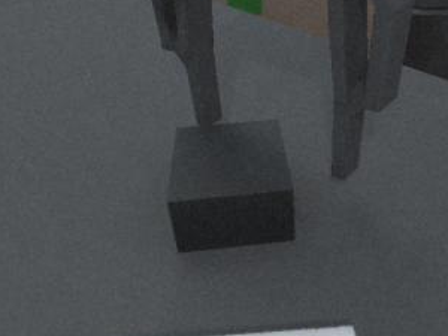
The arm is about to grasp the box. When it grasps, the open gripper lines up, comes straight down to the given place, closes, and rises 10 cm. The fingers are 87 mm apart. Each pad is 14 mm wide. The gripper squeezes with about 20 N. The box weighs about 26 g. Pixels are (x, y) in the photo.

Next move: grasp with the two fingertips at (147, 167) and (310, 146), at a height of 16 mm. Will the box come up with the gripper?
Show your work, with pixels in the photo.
Way in: clear.
The fingers overlap it by 14 mm from their tips.
Width at the pads: 55 mm
Once gripped, the pads press on it head-on.
Weight: about 26 g
Center of mass: (232, 180), 20 mm horizontally from the middle of where it's gripped
The pads can hold that.
Answer: Yes.
